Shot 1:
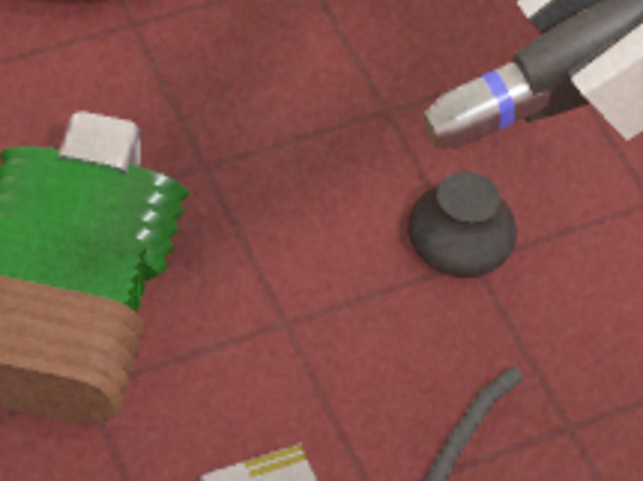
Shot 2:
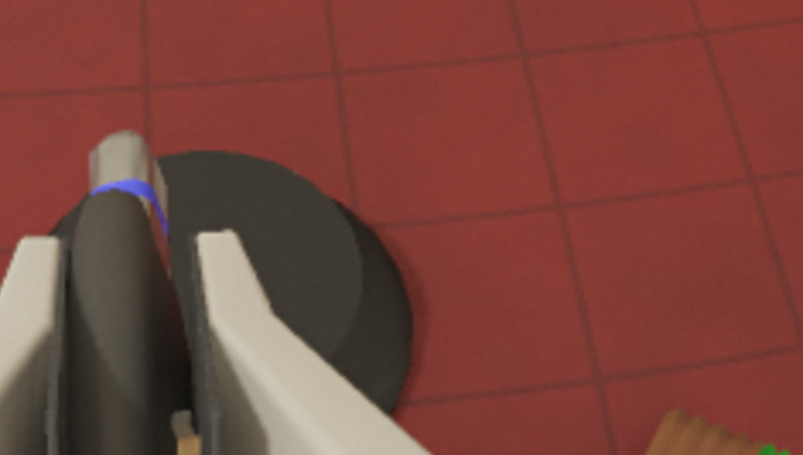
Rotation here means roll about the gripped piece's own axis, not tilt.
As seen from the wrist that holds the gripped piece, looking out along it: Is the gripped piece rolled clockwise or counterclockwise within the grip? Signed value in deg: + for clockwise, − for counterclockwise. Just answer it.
-15

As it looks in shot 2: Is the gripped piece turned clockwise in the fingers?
No

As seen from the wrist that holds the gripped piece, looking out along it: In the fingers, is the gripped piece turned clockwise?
No
